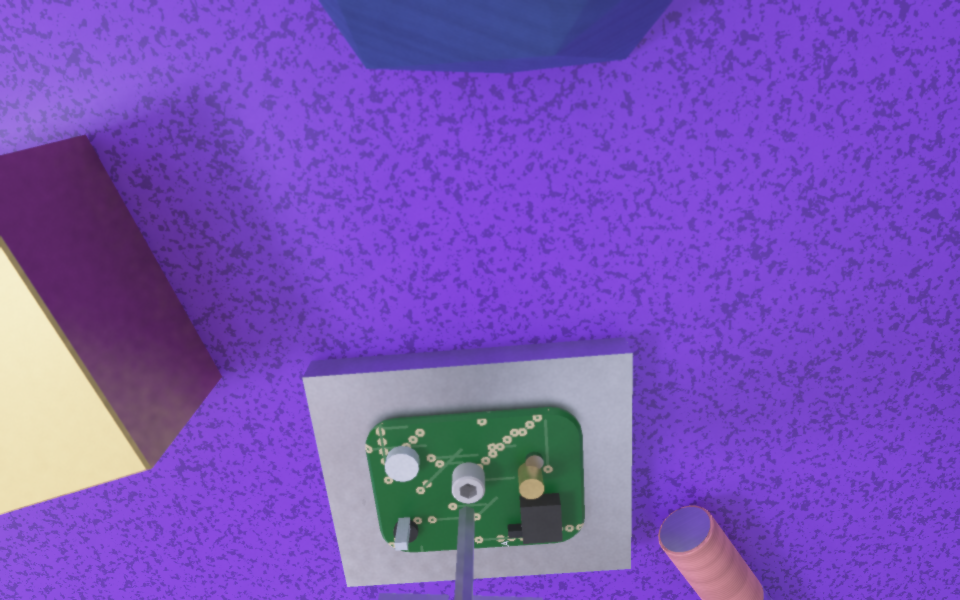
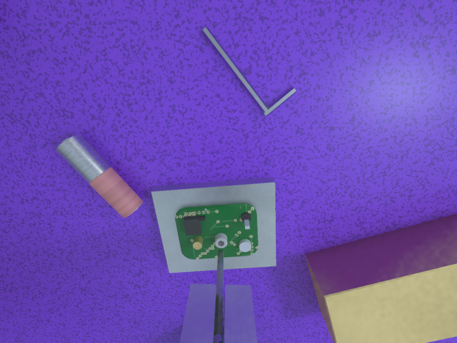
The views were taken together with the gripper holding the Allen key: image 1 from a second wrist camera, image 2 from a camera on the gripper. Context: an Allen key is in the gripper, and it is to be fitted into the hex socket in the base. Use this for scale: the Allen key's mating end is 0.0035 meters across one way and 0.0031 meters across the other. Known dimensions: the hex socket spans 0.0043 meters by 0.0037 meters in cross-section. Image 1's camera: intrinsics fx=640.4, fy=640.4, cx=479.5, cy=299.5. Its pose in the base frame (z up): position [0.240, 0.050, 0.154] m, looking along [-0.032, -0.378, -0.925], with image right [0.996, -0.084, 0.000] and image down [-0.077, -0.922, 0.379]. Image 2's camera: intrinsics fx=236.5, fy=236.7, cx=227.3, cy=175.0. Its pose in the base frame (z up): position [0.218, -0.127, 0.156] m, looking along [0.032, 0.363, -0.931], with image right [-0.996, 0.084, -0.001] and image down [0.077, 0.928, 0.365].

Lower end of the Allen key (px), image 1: (466, 512)
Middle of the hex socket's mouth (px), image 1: (468, 491)
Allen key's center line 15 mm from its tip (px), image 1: (464, 567)
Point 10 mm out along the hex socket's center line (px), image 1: (467, 523)
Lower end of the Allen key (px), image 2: (220, 251)
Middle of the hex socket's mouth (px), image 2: (220, 243)
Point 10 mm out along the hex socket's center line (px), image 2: (220, 255)
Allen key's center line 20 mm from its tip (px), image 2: (219, 279)
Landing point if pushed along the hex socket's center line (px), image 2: (221, 243)
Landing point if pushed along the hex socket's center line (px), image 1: (467, 490)
